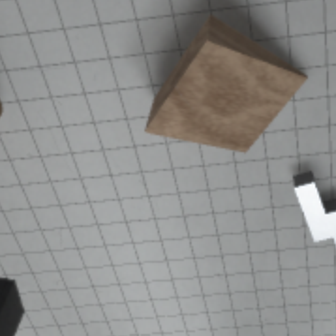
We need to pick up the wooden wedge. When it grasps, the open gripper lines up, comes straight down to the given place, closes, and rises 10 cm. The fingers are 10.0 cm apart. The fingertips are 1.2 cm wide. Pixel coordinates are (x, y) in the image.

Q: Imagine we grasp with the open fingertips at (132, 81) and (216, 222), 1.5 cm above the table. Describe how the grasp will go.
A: A finger catches its edge, and pushes it aside.
